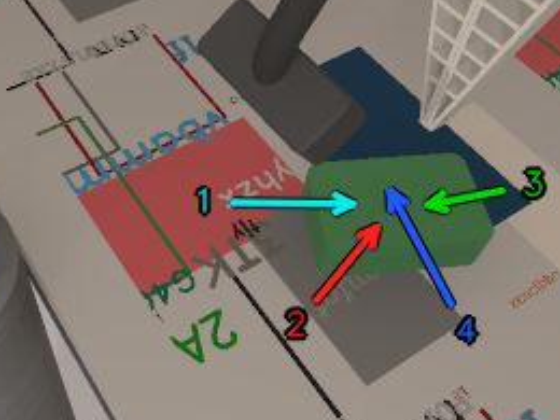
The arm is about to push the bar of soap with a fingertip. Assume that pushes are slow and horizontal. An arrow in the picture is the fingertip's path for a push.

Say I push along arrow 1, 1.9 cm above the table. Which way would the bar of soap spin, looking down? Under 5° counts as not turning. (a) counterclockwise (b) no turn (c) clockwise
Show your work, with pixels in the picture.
The push goes from [233, 202] to [352, 204].
In the picture, it goes mostly right.
The center of mass is at [392, 213]. Projected to the push's height, it's at [396, 204].
The push's line passes through the center of mass.
Pushing right, through the center of mass, slides it with almost no turn.
Answer: b
